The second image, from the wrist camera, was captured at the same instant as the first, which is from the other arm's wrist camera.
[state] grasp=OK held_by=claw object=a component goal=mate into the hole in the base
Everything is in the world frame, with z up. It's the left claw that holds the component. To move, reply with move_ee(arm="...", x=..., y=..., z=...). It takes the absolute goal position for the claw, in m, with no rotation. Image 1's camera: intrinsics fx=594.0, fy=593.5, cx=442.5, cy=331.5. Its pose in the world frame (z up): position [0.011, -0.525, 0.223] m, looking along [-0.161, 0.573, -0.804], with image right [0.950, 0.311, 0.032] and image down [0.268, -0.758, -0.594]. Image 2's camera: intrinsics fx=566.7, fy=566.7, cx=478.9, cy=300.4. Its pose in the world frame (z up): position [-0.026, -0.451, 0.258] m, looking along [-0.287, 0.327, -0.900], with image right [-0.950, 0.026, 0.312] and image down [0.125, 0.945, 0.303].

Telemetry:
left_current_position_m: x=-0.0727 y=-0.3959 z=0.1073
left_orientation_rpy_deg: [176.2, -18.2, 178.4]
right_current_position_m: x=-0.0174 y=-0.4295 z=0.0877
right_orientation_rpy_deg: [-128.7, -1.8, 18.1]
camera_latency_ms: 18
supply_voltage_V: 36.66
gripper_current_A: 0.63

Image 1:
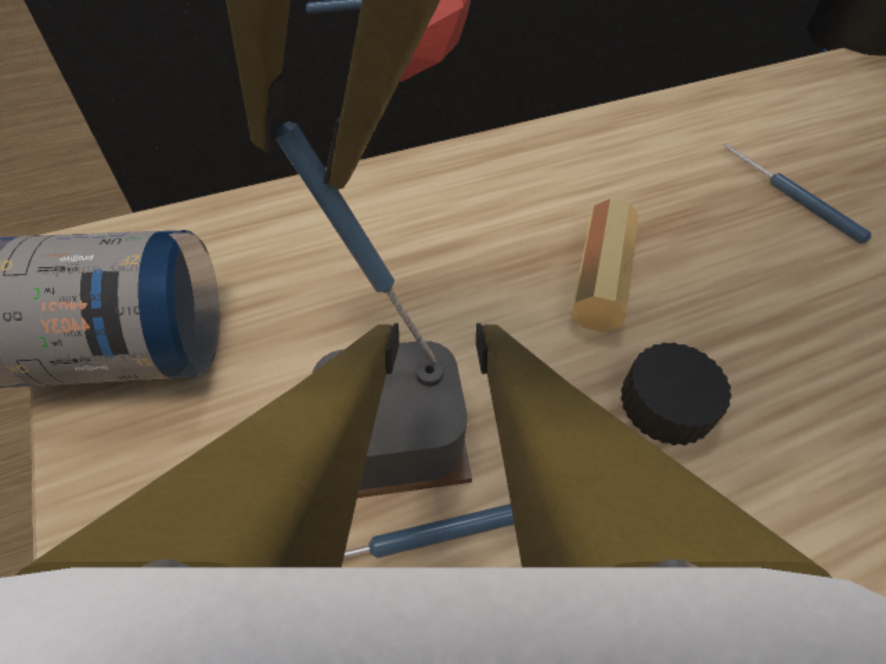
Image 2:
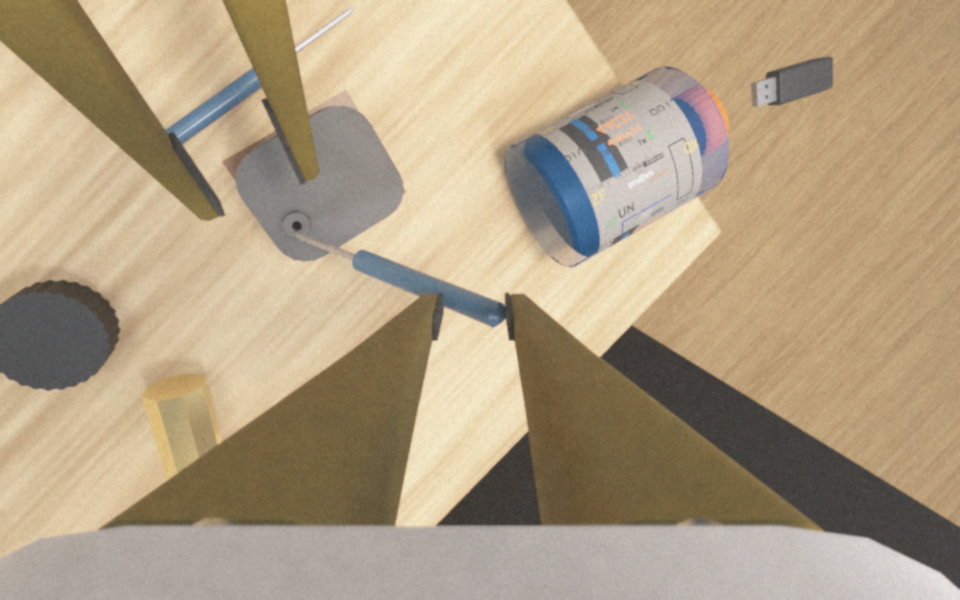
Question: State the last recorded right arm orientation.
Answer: [-128.7, -1.8, 18.1]
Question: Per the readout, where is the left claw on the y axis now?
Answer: -0.3959 m
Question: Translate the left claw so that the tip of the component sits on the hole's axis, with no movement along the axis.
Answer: move_ee(arm="left", x=-0.0746, y=-0.3983, z=0.1073)
